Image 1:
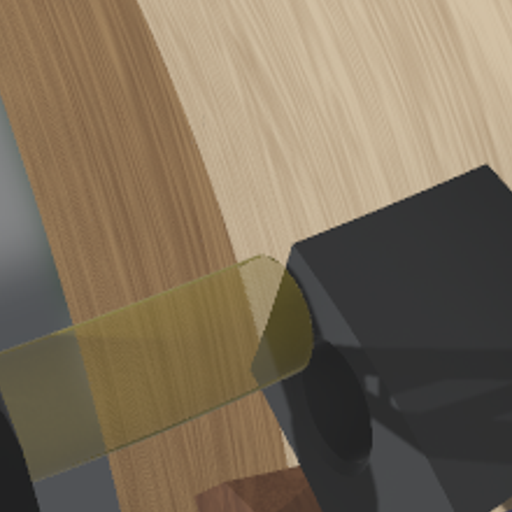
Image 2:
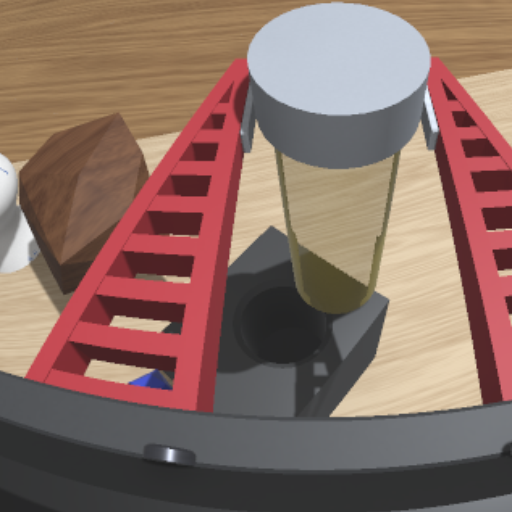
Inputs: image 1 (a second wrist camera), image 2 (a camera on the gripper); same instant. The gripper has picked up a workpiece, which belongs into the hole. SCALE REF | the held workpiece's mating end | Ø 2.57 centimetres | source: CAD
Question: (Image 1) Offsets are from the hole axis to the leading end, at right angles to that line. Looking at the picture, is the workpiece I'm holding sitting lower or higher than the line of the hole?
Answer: higher
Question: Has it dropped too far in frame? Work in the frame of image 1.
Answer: No
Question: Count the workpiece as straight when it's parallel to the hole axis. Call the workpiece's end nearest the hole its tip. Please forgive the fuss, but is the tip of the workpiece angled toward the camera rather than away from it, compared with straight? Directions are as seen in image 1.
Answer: No
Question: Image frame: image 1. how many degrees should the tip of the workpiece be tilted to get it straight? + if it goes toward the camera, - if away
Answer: +2.3°
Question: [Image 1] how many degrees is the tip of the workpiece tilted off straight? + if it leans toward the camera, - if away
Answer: -2.3°
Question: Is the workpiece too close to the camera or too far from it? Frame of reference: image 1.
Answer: Too far
